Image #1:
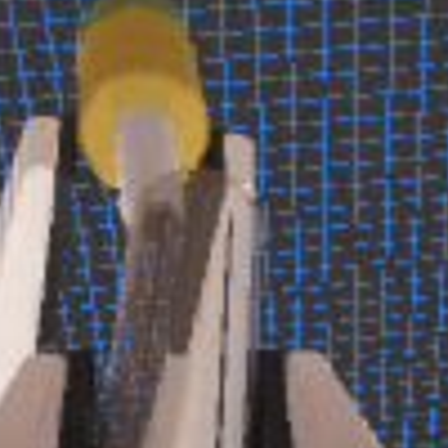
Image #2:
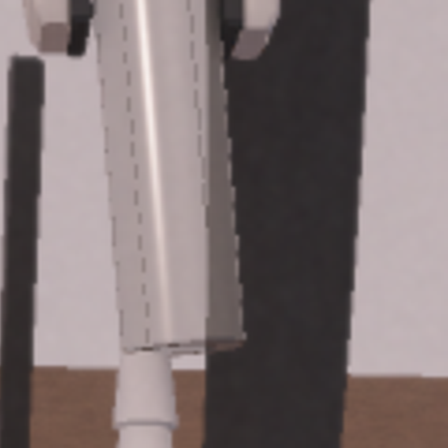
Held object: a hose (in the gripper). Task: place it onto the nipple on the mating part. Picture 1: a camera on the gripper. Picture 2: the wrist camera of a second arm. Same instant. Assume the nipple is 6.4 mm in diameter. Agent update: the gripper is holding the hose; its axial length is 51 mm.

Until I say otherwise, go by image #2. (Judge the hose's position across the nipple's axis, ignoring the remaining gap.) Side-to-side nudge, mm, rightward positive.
-4 mm

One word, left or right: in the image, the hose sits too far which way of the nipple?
right

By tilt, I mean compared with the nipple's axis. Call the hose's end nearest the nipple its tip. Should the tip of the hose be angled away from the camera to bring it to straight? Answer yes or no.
no

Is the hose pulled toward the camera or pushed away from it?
pushed

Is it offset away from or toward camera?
Away

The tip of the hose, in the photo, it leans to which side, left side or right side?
right
